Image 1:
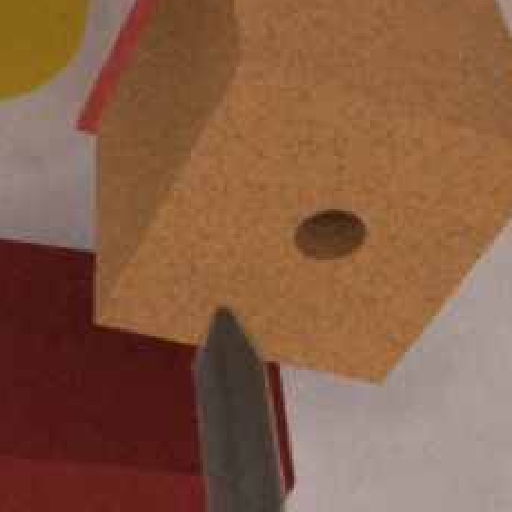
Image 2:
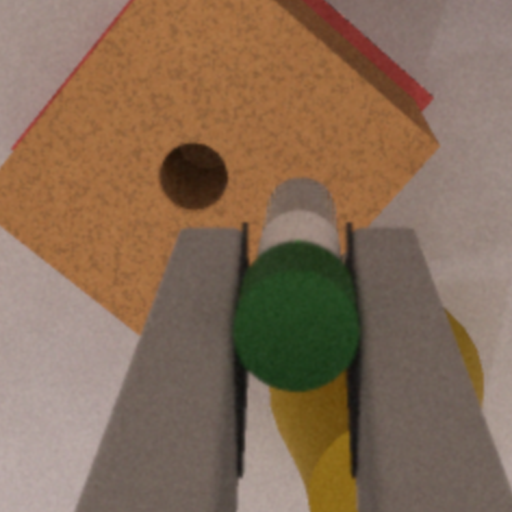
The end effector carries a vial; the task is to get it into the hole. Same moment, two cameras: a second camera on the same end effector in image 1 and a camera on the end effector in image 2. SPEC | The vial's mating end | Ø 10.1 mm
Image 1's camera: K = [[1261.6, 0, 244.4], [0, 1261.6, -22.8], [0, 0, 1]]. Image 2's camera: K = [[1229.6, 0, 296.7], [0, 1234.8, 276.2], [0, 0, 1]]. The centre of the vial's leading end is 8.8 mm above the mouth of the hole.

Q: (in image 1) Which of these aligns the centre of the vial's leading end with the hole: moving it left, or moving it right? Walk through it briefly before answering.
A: Tip at (222, 307), hole at (330, 237)
Gap along the axis ≈ 8.8 mm
Pushed straight in, it lands at (217, 260)
Its miss has a component of 114.8 px left
Scale that way ≈ 6.7 px/mm
Offset = 114.8 / 6.7 = 17.1 mm
=> Right
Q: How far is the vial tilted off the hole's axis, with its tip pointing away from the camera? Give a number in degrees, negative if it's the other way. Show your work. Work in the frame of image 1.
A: If it were straight, the vial would be seen about 51° from end-on
It's seen about 54° from end-on
Its rear end leans 54 - 51 = 3° farther from the camera, so its tip points closer to the camera
=> -3
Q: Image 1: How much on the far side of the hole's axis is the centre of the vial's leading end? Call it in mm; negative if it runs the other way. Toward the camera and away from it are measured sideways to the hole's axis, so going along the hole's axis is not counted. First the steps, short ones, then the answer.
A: Image 1: tip at (222, 307), hole at (330, 237)
Image 2: tip at (301, 200), hole at (193, 177)
Let g be the gap along the axis, d the offset away from image 1's camera, and s the offset to the right in image 1
s ≈ -17.1 mm
In image 1 it looks 6.9 mm out along the axis: 0.75 g + 0.66 d + 0.04 s = 6.9
In image 2 it looks -2.4 mm out along the axis: 0.23 g - 0.95 d + 0.18 s = -2.4
Solving: g = 8.9 mm, d = 1.4 mm
=> 1.4
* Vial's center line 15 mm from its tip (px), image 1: (233, 399)
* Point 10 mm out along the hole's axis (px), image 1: (340, 290)
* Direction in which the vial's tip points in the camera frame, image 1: [-0.12, -0.63, 0.77]
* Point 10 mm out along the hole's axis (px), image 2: (188, 191)
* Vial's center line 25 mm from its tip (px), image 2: (300, 234)
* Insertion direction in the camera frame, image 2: [0.00, -0.30, 0.95]
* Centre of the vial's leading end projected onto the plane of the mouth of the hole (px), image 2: (301, 187)
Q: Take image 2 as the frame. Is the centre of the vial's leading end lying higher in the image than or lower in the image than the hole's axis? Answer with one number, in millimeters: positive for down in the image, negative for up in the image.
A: 1.6
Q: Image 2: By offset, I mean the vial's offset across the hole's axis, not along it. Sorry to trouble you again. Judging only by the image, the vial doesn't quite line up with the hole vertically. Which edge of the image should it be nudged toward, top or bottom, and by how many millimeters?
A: Top, 1.6 mm
